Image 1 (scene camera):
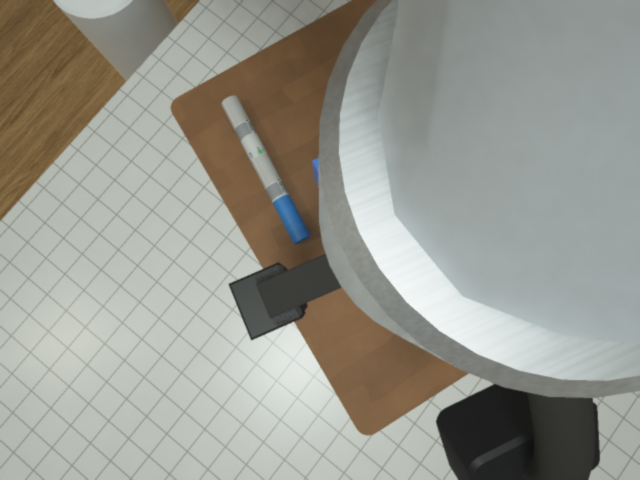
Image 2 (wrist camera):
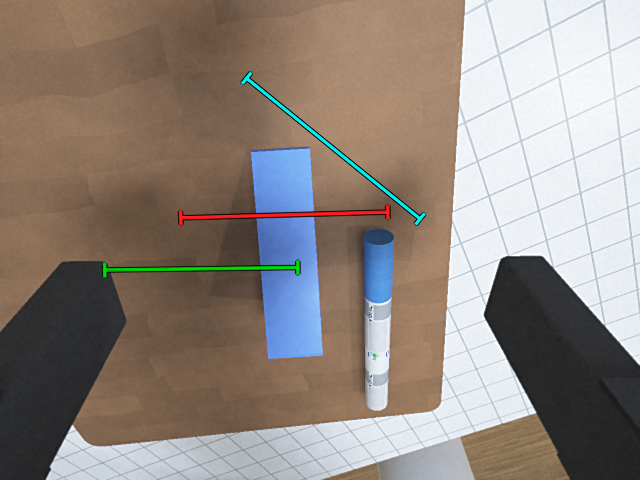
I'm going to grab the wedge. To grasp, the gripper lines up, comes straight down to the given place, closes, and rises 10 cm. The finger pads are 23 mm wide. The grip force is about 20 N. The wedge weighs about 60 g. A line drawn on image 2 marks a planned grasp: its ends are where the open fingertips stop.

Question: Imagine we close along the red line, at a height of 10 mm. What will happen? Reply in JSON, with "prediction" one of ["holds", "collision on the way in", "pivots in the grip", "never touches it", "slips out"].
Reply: {"prediction": "holds"}

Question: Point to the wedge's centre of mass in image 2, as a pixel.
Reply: (291, 270)
